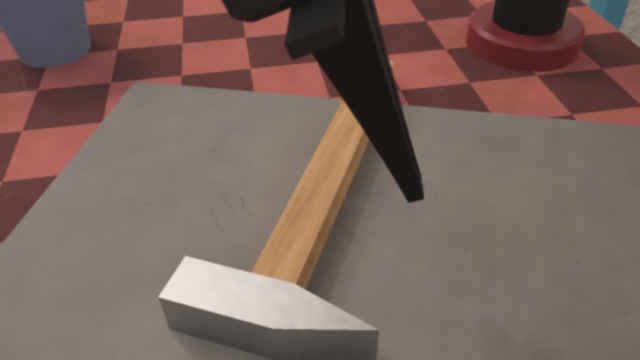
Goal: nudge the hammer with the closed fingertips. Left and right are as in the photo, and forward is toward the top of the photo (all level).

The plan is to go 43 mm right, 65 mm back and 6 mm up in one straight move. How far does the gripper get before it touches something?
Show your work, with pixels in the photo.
Path of the gripper's tip: (415, 190) to (564, 301)
Height above the table: 55 mm to 62 mm
Nothing is in the way.
Answer: All the way
